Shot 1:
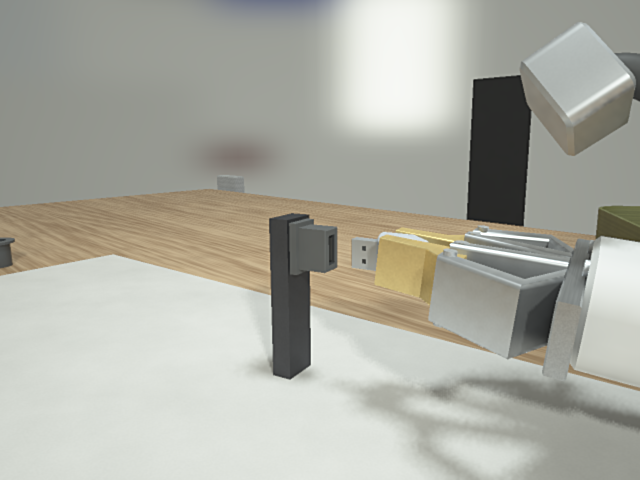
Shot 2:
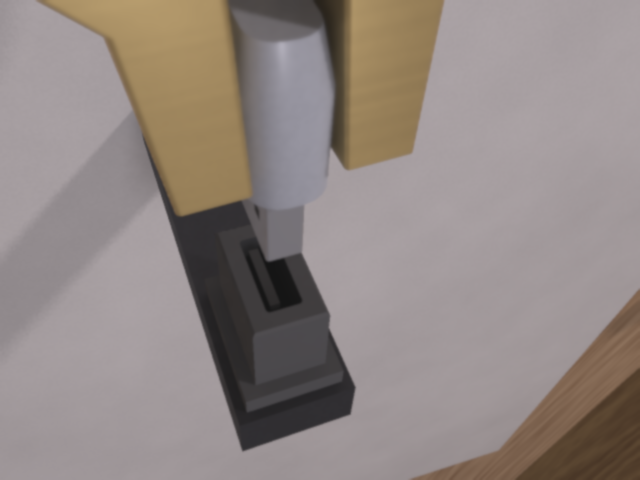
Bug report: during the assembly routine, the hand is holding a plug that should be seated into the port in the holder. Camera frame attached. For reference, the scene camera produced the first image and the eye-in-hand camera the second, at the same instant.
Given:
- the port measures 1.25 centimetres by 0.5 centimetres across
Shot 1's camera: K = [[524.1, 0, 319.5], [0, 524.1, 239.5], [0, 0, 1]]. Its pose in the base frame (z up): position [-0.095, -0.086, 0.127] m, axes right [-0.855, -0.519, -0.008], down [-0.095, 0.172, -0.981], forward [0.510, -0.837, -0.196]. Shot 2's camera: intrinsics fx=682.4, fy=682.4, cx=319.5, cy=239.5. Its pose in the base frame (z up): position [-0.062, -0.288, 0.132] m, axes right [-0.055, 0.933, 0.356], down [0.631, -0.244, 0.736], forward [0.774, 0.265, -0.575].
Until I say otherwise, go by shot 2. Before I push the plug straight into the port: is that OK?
Yes. It's lined up and straight, so slide it straight in.
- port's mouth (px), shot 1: [331, 249]
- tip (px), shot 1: [353, 252]
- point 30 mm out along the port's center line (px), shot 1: [399, 257]
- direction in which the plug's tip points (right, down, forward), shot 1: [-0.86, -0.09, 0.50]
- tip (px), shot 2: [269, 221]
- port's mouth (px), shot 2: [270, 271]
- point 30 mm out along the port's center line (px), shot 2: [266, 92]
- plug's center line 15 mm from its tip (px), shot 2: [267, 128]
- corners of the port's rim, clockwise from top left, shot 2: [238, 241], [273, 232], [303, 302], [266, 313]
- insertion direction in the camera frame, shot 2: [-0.05, 0.63, 0.78]
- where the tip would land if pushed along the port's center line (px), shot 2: [270, 271]
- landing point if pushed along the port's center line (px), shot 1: [331, 249]

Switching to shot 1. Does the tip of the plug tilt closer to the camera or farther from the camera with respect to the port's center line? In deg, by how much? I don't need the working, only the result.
0 degrees
